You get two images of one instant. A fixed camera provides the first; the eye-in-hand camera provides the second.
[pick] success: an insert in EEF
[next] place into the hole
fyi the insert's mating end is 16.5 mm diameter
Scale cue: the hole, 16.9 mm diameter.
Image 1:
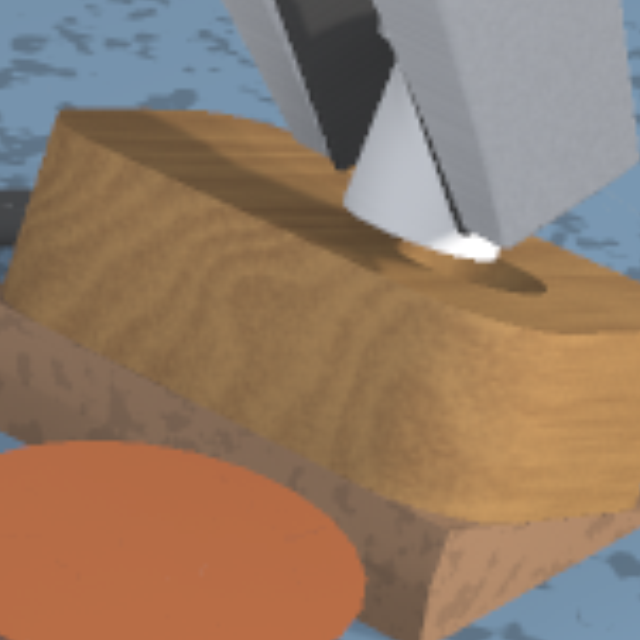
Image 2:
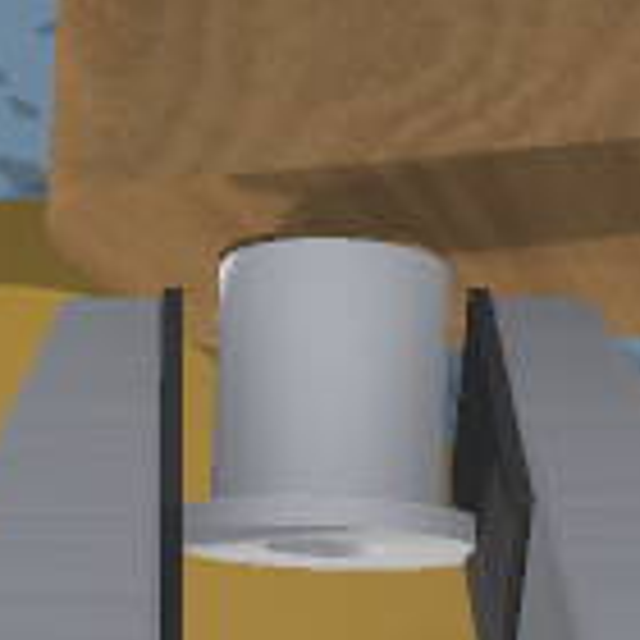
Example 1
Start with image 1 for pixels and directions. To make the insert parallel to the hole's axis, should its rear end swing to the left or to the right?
Left
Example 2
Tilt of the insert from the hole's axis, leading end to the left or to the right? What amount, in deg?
Left, 2 degrees
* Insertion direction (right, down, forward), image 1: [-0.26, 0.94, 0.24]
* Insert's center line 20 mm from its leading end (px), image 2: (325, 544)
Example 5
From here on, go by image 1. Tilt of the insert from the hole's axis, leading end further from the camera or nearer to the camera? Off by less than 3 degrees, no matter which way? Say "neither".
neither
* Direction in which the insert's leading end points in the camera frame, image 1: [-0.30, 0.93, 0.23]
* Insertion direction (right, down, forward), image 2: [0.03, -0.97, 0.23]
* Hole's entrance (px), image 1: (467, 264)
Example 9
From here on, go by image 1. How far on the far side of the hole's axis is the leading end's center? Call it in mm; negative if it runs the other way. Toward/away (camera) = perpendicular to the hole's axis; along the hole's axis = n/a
-5.1
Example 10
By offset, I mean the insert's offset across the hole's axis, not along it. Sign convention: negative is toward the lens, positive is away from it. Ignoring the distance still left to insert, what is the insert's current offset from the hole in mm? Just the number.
-5.1
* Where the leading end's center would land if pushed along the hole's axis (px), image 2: (335, 231)
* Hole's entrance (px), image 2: (328, 263)
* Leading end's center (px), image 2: (334, 270)
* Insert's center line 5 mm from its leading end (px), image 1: (436, 184)
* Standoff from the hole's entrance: 3.0 mm
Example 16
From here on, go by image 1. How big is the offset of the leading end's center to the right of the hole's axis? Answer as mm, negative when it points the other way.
-5.8
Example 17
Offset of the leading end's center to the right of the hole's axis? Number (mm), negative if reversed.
-5.8
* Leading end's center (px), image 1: (419, 229)
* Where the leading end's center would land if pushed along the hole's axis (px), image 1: (410, 255)
